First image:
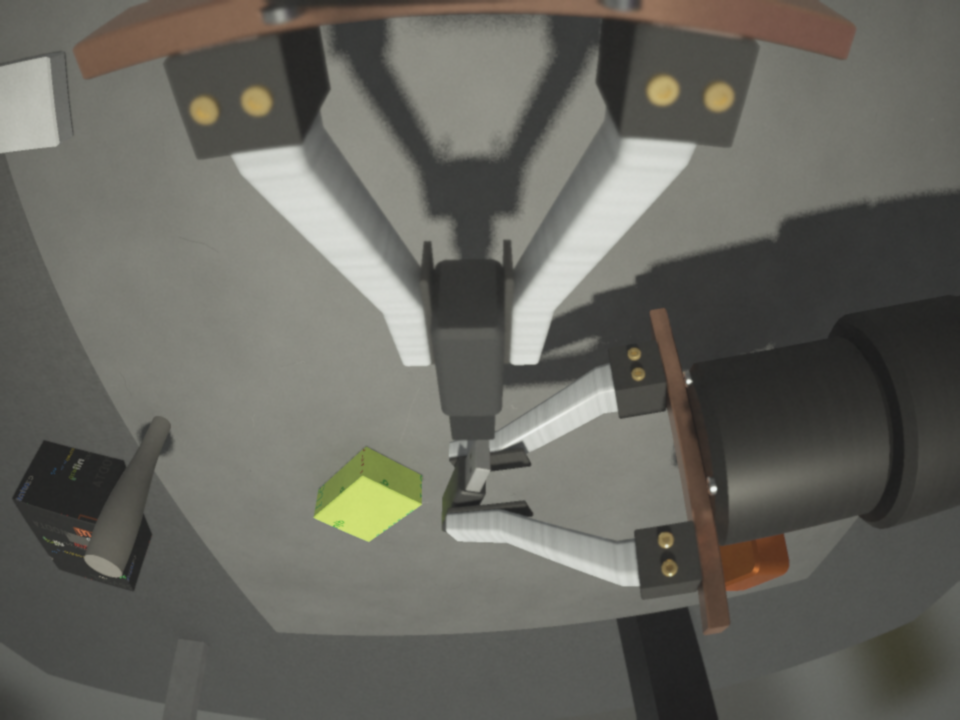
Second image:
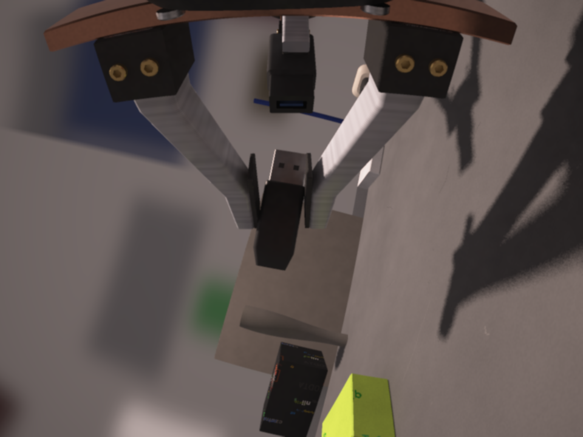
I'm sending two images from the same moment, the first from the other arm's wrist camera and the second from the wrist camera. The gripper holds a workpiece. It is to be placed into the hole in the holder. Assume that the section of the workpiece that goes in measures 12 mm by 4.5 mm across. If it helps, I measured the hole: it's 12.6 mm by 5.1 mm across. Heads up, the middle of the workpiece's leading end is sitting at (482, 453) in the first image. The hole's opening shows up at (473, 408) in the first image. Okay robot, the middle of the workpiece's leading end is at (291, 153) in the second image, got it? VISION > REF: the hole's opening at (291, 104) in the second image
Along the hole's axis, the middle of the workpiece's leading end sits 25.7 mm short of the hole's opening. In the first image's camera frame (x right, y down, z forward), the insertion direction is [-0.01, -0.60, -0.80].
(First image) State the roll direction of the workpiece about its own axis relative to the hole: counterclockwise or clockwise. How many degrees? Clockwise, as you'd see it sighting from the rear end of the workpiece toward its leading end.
counterclockwise, 1 degree
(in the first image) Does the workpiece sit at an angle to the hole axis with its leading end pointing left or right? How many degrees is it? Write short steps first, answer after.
Leading end at (482, 453)
30 mm back along its center line: (458, 504)
If it were straight, that would be at (483, 491)
The difference has a component of 25.4 px left
At about 2.91 px/mm, that's 25.4 / 2.91 = 8.7 mm
Its rear end leans asin(8.7 / 30) = 17° that way, so its leading end points right
So: right, 17 degrees
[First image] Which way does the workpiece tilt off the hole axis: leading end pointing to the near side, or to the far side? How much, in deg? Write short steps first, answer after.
Leading end at (482, 453)
30 mm back along its center line: (458, 504)
If it were straight, that would be at (483, 491)
The difference has a component of 13.3 px to the near side
At about 2.67 px/mm, that's 13.3 / 2.67 = 5.0 mm
Its rear end leans asin(5.0 / 30) = 10° that way, so its leading end points to the far side
So: far side, 10 degrees
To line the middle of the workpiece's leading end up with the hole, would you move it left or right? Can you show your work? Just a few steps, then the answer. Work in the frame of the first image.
Leading end at (482, 453), hole at (473, 408)
Gap along the axis ≈ 25.7 mm
Pushed straight in, it lands at (482, 408)
Its miss has a component of 8.8 px right
Scale that way ≈ 3.9 px/mm
Offset = 8.8 / 3.9 = 2.3 mm
So: left
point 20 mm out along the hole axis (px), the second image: (291, 143)
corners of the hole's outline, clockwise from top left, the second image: (276, 100), (307, 100), (306, 108), (276, 108)
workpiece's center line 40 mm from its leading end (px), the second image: (271, 262)
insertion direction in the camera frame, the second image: [0.00, -0.93, 0.37]
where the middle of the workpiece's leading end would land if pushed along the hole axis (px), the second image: (291, 101)
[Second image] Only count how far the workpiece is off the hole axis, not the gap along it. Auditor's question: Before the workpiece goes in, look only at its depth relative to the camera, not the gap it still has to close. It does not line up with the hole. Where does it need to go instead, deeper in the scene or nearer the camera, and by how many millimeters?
Deeper in the scene, 2.3 mm
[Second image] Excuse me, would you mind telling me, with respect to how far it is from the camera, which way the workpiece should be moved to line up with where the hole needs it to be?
Farther from the camera
